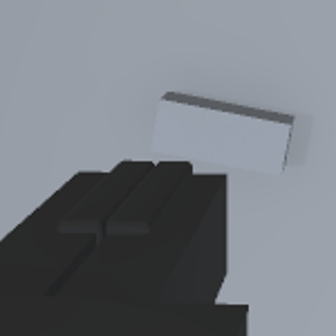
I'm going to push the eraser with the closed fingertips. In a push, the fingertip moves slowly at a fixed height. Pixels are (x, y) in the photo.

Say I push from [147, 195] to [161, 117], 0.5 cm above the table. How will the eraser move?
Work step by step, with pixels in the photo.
In the photo, it goes mostly up.
The center of mass is at [223, 133].
The push's line passes left of the center of mass.
Pushing up, left of the center of mass, turns it clockwise.
Answer: It slides, and turns clockwise by about 35° (seen from above).
